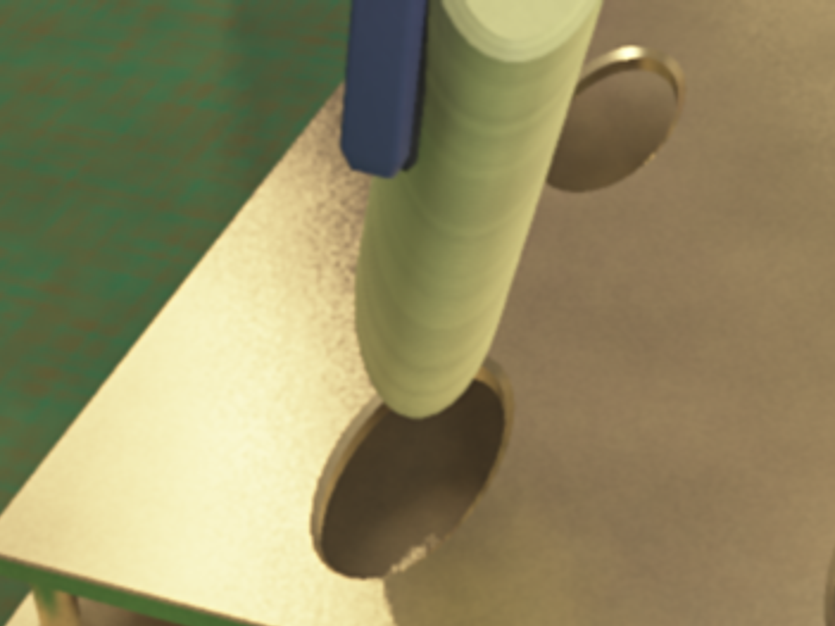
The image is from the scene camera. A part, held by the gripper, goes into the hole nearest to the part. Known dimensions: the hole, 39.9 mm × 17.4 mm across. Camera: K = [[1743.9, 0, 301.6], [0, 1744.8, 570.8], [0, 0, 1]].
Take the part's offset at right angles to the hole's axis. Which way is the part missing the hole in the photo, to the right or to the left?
It's missing it to the right.

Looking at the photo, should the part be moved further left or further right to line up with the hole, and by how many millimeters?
Further left, 2 mm

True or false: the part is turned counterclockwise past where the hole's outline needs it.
True

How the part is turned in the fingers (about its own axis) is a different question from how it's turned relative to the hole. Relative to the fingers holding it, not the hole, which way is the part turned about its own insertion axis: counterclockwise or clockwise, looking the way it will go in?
Counterclockwise

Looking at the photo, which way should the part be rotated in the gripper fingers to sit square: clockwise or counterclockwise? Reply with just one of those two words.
clockwise

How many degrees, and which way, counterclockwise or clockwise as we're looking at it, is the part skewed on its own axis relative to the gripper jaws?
22 degrees counterclockwise

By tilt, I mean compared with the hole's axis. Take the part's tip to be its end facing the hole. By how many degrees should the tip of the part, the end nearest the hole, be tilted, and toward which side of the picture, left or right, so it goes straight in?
9° to the right

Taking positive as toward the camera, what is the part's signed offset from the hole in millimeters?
-10 mm

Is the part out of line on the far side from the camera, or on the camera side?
On the far side from the camera, 10 mm.

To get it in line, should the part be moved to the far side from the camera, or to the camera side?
To the camera side, 10 mm.

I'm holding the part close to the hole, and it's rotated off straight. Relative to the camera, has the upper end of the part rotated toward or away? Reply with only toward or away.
toward

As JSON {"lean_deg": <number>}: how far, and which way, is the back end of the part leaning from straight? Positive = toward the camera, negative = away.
{"lean_deg": 20}

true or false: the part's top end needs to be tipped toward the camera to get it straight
false
